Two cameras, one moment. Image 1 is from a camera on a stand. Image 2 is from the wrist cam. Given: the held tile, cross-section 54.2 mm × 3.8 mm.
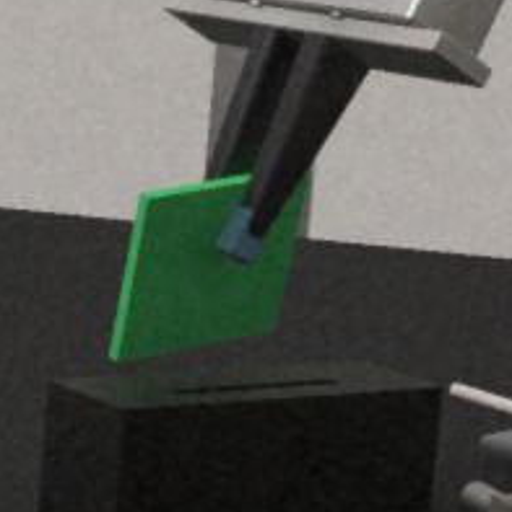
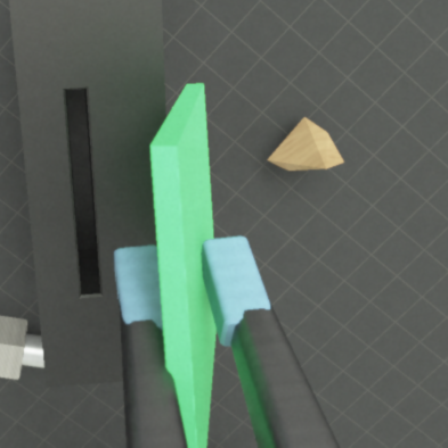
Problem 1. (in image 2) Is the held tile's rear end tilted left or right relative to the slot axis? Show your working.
Leading end at (202, 196)
50 mm back along its center line: (177, 325)
If it were straight, that would be at (294, 367)
The difference has a component of 99.9 px left
At about 6.96 px/mm, that's 99.9 / 6.96 = 14.4 mm
Its rear end leans asin(14.4 / 50) = 17° that way, so its leading end points right
Answer: left

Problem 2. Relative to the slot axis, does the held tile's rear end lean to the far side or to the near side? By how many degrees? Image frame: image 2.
11 degrees to the near side

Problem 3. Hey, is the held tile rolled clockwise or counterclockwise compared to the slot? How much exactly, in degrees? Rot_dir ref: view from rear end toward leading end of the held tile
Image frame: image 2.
2 degrees counterclockwise

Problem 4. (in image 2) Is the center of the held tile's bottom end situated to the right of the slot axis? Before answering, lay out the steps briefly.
Leading end at (202, 196), slot at (83, 197)
Gap along the axis ≈ 6.1 mm
Pushed straight in, it lands at (196, 184)
Its miss has a component of 111.2 px right
Scale that way ≈ 4.03 px/mm
Offset = 111.2 / 4.03 = 27.6 mm
Answer: yes
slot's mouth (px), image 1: (256, 386)
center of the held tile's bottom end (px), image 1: (193, 343)
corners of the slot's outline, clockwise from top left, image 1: (166, 389), (330, 378), (342, 382), (178, 394)
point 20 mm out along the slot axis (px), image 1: (262, 313)
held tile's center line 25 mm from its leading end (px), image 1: (209, 265)
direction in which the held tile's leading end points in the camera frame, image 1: [-0.15, 0.86, 0.48]
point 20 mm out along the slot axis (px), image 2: (87, 243)
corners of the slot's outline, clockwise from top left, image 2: (65, 90), (86, 89), (100, 294), (81, 296)
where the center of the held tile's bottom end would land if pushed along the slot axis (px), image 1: (191, 364)
